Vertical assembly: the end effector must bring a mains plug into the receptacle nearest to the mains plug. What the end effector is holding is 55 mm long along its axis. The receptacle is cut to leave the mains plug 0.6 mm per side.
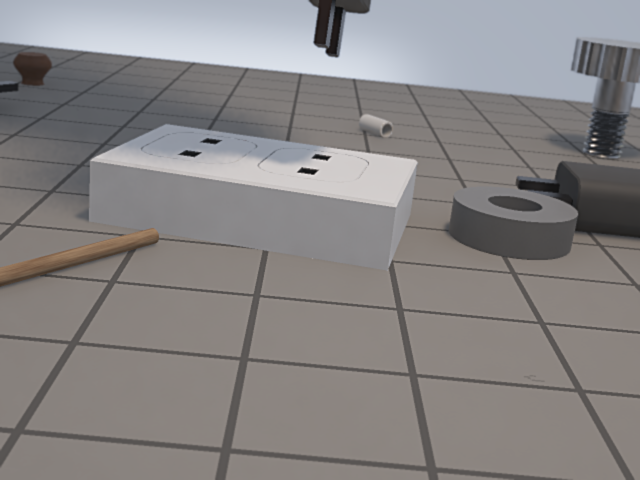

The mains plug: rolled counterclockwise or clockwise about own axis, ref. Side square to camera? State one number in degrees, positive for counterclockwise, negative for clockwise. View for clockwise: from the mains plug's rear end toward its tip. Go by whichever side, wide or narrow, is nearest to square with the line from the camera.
-10
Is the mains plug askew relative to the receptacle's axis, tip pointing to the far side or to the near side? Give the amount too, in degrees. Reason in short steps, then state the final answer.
If it were straight, the mains plug would be seen about 84° from end-on
It's seen about 96° from end-on
Its rear end leans 96 - 84 = 12° to the far side, so its tip points to the near side
Answer: near side, 12°
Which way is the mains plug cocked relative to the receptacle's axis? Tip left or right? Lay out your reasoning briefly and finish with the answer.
Tip at [326, 51]
10 mm back along its center line: [331, 20]
If it were straight, that would be at [329, 20]
The difference has a component of 1.4 px right
At about 3.13 px/mm, that's 1.4 / 3.13 = 0.4 mm
Its rear end leans asin(0.4 / 10) = 2° that way, so its tip points left
Answer: left
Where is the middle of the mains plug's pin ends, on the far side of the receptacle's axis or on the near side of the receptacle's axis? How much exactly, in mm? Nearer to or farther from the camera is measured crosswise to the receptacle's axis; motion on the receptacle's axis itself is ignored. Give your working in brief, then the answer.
Tip at [326, 51], receptacle at [314, 163]
Gap along the axis ≈ 37.1 mm
Pushed straight in, it lands at [315, 163]
Its miss has a component of 0.0 px to the near side
Scale that way ≈ 0.7 px/mm
Offset = 0.0 / 0.7 = 0.0 mm
Answer: 0.0 mm
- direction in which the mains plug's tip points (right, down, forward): [-0.15, 0.98, 0.09]
